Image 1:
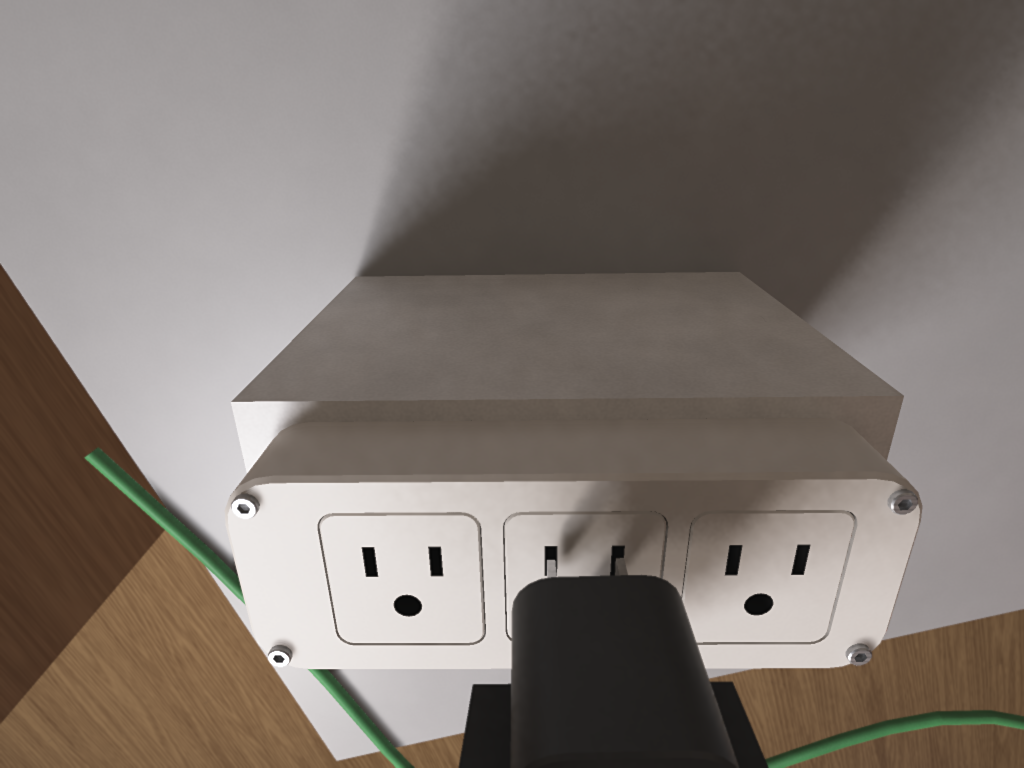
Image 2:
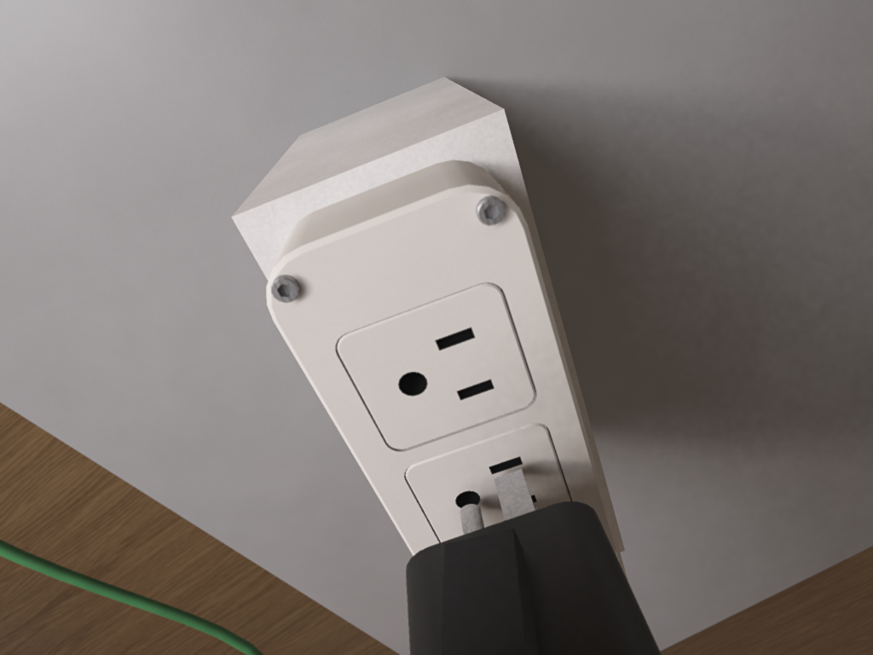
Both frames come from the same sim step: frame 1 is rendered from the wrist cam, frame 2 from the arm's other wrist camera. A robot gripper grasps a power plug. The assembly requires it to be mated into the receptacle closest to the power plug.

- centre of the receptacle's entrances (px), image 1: [583, 582]
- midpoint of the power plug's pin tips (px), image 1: [584, 592]
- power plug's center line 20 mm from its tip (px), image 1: [597, 681]
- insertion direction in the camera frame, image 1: [0.01, -0.41, 0.91]
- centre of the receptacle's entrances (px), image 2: [492, 491]
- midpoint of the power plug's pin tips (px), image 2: [494, 501]
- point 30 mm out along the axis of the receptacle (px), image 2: [524, 618]
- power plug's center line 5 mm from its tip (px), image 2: [499, 519]
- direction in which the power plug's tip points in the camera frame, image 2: [-0.10, -0.49, 0.87]
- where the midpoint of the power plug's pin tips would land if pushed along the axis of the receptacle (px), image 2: [492, 491]
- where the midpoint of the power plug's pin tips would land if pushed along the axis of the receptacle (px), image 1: [583, 581]

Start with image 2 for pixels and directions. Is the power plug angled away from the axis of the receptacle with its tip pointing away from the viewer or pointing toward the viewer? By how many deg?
1° toward
